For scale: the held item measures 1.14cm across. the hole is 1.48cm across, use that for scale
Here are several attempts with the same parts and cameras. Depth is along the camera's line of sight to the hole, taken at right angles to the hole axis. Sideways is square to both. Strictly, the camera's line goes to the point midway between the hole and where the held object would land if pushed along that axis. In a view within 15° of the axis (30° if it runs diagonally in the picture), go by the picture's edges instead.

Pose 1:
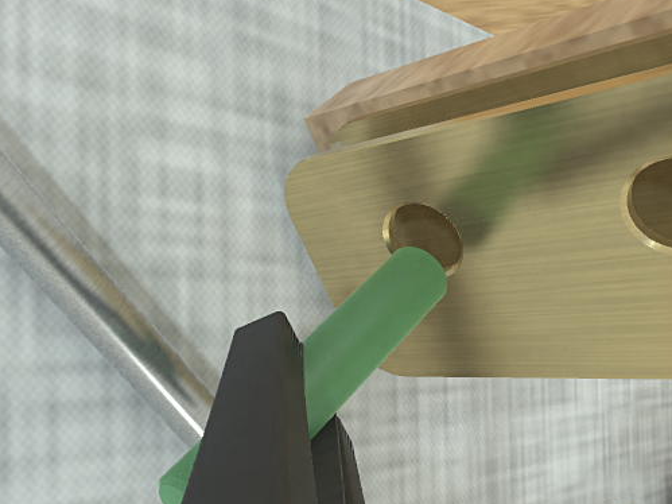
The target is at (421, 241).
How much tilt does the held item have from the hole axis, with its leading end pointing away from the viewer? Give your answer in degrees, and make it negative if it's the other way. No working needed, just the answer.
-1

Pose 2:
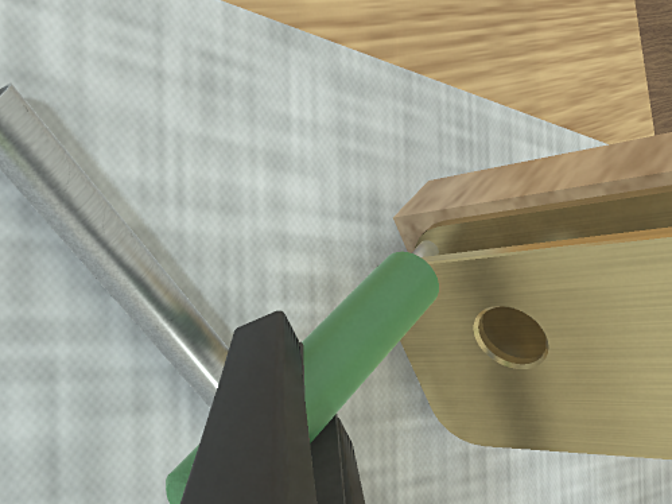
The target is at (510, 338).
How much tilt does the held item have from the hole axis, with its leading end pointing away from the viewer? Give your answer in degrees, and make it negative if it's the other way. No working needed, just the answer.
3
